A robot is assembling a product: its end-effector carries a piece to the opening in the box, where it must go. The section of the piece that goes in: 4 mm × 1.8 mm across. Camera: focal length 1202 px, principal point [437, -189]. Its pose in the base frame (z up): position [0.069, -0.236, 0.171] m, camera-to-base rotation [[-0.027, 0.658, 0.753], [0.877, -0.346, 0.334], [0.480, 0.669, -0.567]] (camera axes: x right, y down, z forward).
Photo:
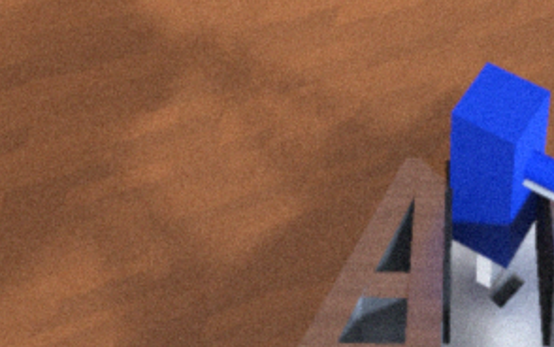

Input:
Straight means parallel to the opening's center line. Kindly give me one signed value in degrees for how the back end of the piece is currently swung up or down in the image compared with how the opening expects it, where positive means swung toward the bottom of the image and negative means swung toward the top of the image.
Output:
-16°

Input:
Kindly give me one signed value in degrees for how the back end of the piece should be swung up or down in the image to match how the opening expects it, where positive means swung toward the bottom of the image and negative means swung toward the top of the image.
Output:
+16°

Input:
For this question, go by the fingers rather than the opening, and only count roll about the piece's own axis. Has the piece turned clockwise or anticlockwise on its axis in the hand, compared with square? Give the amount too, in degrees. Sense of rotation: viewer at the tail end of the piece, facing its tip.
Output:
29° clockwise

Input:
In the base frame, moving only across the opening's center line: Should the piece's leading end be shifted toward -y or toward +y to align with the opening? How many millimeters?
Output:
0.9 mm +y

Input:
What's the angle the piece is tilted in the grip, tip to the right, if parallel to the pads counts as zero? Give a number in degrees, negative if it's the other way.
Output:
0

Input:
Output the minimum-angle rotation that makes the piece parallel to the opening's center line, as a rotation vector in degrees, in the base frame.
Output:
[-1, 12, 12]

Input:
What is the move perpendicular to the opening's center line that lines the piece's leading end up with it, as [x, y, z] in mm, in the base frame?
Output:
[0.0, 0.9, 1.7]

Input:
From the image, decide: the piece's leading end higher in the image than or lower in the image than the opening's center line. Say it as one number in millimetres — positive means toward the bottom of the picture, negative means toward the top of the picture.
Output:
-1.0

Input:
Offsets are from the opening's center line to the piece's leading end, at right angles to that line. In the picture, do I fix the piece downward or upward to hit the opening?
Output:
Fix it downward in the picture.

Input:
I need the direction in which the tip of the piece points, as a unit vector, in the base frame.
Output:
[0.99, -0.06, 0.16]

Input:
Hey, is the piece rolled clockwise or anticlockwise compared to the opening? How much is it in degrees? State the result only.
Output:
15° anticlockwise

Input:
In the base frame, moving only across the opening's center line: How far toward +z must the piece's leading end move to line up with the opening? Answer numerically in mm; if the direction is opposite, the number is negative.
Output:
1.7

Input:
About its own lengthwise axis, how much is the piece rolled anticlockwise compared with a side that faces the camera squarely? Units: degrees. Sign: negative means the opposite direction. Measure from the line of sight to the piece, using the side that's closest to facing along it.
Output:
-26

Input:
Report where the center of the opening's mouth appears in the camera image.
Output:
[506, 289]

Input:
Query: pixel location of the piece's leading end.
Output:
[491, 271]

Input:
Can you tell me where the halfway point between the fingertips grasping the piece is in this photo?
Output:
[494, 198]

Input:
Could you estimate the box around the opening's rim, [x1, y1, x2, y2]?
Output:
[488, 269, 525, 309]

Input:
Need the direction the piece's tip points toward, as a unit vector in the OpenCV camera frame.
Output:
[0.00, 0.77, 0.63]

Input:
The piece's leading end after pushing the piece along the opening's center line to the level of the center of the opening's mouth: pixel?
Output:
[492, 280]
